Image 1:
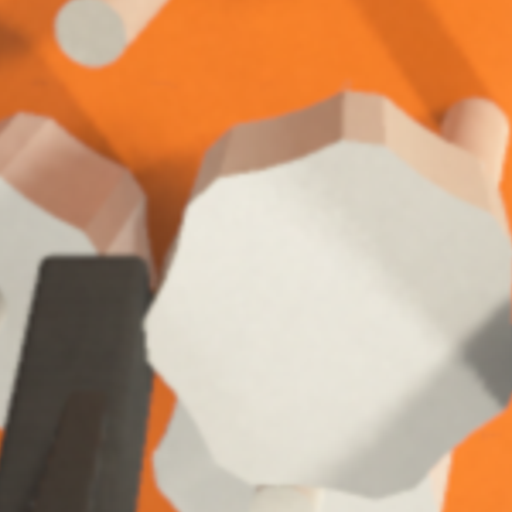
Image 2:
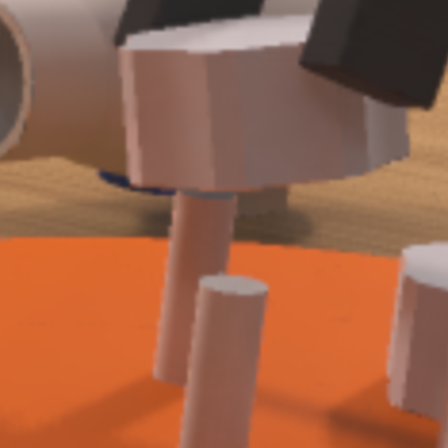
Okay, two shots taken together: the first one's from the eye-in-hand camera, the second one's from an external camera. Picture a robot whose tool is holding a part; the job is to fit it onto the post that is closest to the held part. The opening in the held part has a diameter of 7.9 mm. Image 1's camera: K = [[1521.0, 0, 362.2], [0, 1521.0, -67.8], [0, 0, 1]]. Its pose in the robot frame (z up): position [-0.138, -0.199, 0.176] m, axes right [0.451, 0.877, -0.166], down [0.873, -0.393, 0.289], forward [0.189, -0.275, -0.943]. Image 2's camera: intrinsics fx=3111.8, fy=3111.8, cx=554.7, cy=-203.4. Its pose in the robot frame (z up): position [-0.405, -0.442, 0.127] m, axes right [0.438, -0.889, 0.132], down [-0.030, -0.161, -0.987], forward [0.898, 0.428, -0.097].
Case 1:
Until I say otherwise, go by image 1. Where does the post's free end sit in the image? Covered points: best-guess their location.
(453, 223)
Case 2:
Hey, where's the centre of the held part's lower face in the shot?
(340, 256)
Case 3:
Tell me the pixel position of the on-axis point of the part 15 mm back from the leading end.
(337, 319)
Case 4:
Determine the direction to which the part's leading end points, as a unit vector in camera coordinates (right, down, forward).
[0.00, -0.17, 0.99]
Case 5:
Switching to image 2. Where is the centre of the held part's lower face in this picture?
(268, 166)
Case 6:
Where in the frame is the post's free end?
(206, 191)
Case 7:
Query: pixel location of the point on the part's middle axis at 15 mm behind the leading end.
(259, 44)
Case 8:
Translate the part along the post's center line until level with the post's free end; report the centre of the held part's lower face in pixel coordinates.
(262, 213)
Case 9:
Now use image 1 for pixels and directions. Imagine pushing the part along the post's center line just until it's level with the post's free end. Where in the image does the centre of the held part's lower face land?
(350, 228)
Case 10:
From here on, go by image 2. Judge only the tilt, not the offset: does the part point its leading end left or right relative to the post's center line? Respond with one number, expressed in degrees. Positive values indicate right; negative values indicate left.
11
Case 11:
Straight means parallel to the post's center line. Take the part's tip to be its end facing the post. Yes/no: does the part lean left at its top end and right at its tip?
yes
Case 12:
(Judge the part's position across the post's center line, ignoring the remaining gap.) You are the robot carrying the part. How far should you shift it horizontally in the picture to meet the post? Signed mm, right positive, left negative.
-7.1 mm
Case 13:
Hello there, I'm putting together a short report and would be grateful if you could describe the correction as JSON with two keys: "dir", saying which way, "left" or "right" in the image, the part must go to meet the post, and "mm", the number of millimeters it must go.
{"dir": "left", "mm": 7.1}
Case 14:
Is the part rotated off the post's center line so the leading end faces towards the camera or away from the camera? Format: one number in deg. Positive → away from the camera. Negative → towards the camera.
-4
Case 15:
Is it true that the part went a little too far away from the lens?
No
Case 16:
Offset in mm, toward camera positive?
8.2 mm
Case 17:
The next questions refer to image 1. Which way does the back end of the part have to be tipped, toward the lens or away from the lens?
Away from the lens
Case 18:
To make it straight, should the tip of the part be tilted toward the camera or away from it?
The tip should be tilted 10° toward the camera.
